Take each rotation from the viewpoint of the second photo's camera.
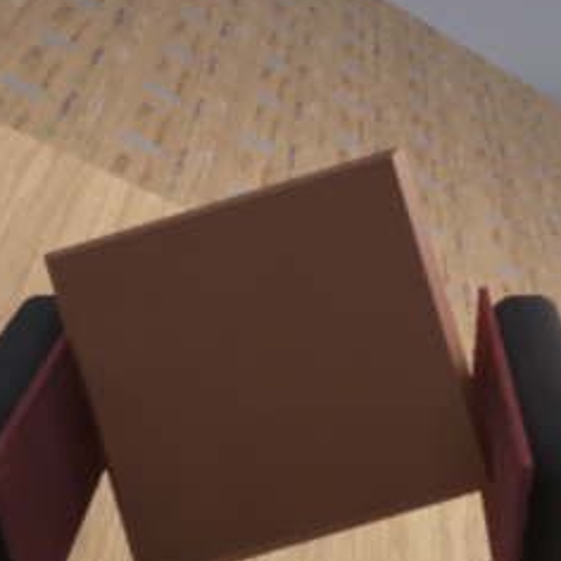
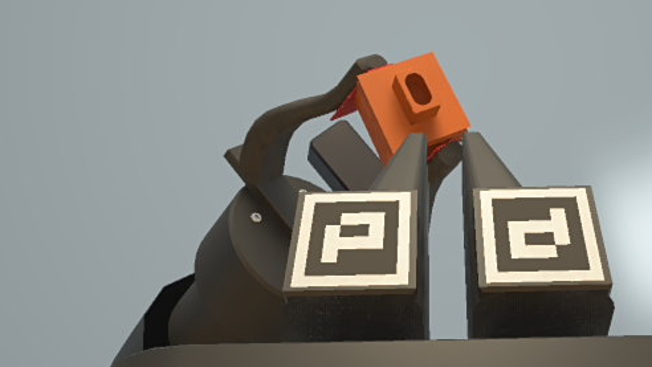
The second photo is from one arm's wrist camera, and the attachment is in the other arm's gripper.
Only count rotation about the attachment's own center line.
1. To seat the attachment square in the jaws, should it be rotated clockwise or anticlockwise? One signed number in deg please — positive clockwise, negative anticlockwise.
-16
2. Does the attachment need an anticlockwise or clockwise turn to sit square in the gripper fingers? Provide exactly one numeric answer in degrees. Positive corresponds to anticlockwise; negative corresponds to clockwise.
16
